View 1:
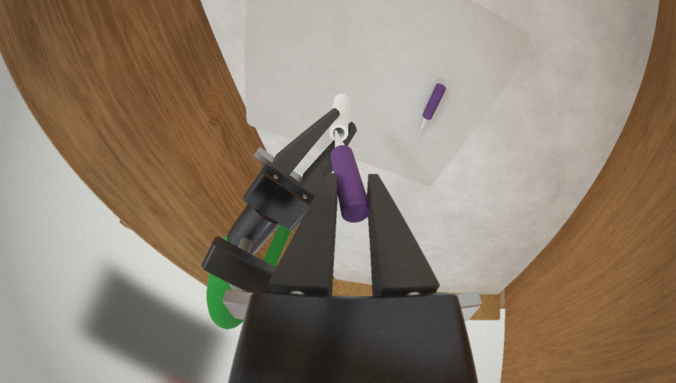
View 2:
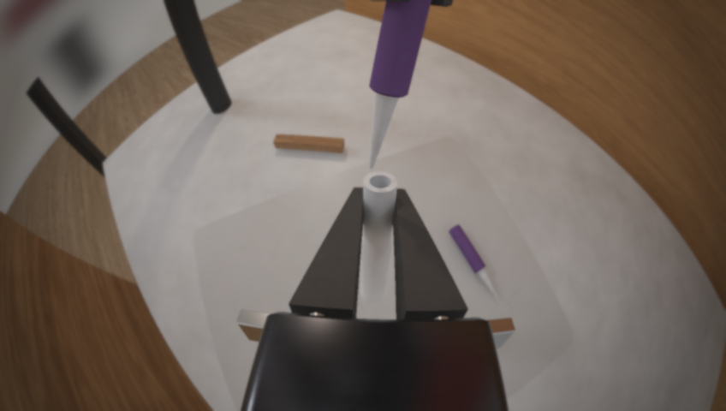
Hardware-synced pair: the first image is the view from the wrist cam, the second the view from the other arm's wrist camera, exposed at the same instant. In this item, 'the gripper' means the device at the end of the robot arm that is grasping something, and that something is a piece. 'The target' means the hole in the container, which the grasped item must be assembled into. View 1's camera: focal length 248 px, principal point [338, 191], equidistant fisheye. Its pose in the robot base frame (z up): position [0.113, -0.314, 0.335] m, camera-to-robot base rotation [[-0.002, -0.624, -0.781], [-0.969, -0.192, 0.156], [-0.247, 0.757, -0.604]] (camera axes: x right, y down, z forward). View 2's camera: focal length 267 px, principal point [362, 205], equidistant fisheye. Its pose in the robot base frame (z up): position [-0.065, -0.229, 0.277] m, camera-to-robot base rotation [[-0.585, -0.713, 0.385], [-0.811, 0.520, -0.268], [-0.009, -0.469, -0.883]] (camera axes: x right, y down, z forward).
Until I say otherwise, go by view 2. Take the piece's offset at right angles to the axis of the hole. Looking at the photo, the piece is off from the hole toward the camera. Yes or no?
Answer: No
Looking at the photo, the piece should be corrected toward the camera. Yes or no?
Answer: Yes
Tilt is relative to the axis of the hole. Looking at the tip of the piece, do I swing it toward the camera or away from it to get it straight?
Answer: Away
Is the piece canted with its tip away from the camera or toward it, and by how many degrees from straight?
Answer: Tip toward the camera, 3°
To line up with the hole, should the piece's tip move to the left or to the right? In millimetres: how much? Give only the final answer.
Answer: 4 mm right
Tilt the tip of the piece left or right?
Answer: Right
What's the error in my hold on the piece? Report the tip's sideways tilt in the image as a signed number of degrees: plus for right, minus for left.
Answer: -10°
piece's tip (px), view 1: [335, 131]
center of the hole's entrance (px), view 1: [338, 133]
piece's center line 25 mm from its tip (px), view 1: [339, 146]
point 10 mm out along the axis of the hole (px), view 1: [338, 137]
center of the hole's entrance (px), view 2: [380, 181]
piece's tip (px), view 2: [371, 167]
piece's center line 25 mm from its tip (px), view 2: [382, 116]
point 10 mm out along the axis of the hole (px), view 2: [381, 163]
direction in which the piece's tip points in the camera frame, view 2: [-0.17, 0.75, 0.64]
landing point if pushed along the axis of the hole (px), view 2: [370, 178]
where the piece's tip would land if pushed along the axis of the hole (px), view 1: [336, 128]
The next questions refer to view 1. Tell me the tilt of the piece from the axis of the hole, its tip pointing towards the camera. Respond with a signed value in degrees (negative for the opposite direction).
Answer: 3
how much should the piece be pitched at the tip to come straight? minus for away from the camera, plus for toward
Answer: -3°
